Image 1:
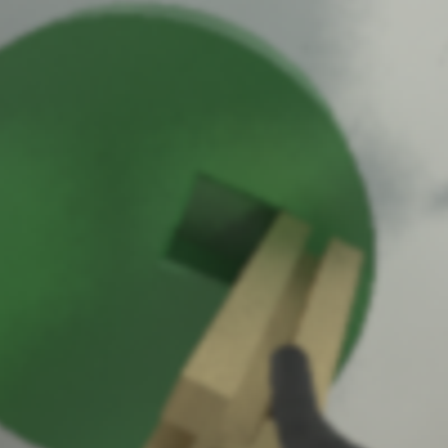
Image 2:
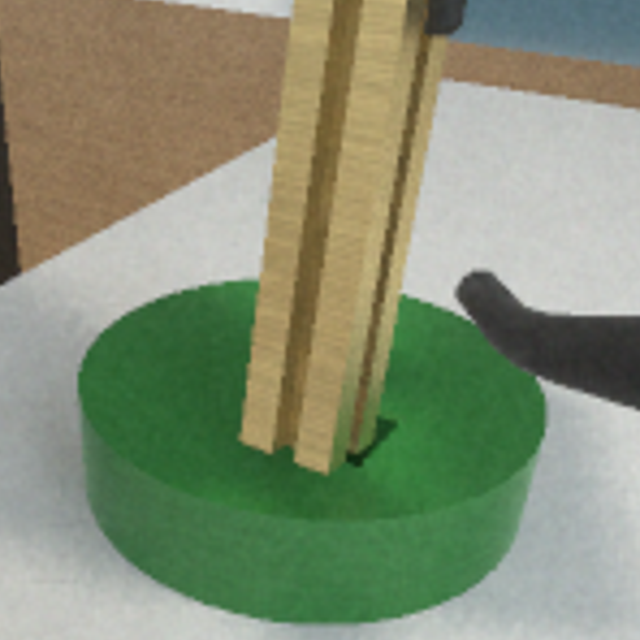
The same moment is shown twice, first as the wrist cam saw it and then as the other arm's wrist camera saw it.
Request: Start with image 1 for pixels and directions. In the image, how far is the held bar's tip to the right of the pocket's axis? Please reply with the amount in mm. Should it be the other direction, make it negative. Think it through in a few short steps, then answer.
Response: Tip at [302, 270], pocket at [223, 238]
Gap along the axis ≈ 6.2 mm
Pushed straight in, it lands at [301, 261]
Its miss has a component of 77.6 px to the right
Scale that way ≈ 4.36 px/mm
Offset = 77.6 / 4.36 = 17.8 mm
Answer: +17.8

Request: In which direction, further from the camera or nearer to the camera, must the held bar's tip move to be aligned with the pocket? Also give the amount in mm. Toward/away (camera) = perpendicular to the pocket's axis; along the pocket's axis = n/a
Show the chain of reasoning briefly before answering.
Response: Image 1: tip at [302, 270], pocket at [223, 238]
Image 2: tip at [307, 442], pocket at [336, 423]
Let g be the gap along the axis, d the offset away from image 1's camera, and s the offset to the right in image 1
s ≈ 17.8 mm
In image 1 it looks 5.2 mm out along the axis: 0.31 g + 0.94 d - 0.13 s = 5.2
In image 2 it looks -4.5 mm out along the axis: 0.84 g - 0.02 d - 0.54 s = -4.5
Solving: g = 6.2 mm, d = 5.9 mm
Answer: 5.9 mm nearer

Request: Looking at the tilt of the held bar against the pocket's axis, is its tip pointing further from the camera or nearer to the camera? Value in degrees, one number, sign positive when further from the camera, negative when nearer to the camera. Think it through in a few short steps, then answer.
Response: Tip at [302, 270]
50 mm back along its center line: [266, 353]
If it were straight, that would be at [314, 367]
The difference has a component of 12.7 px nearer to the camera
At about 5.11 px/mm, that's 12.7 / 5.11 = 2.5 mm
Its back end leans asin(2.5 / 50) = 3° that way, so its tip points further from the camera
Answer: +3
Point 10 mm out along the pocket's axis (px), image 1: [221, 252]
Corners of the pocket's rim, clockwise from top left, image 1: [198, 177], [285, 215], [246, 295], [162, 260]
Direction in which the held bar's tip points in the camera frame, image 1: [0.20, -0.38, 0.90]
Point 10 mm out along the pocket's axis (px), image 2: [340, 385]
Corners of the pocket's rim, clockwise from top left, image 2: [271, 429], [317, 388], [399, 417], [357, 462]
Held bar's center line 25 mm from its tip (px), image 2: [325, 325]
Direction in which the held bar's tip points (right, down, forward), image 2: [-0.11, 0.90, 0.42]
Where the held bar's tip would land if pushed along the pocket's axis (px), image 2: [305, 466]

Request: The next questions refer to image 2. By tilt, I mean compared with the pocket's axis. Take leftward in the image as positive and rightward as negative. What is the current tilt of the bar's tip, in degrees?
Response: 3°

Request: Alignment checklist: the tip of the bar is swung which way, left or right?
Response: left
